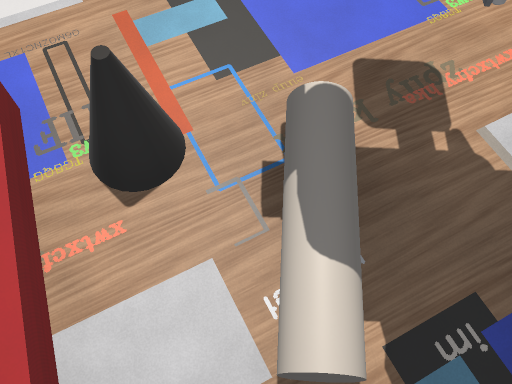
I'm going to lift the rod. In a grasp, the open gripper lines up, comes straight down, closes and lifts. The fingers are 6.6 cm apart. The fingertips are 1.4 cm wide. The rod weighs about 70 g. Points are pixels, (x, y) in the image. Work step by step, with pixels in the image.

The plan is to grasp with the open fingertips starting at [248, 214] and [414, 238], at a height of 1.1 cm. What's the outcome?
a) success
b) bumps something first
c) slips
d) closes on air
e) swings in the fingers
Way in: clear.
The fingers overlap it by 1.9 cm from their tips.
Width at the pads: 3.0 cm
Once gripped, the pads press on it head-on.
Weight: about 70 g
Center of mass: [320, 220], 0.1 cm horizontally from the middle of where it's gripped
The pads can hold that.
Answer: a
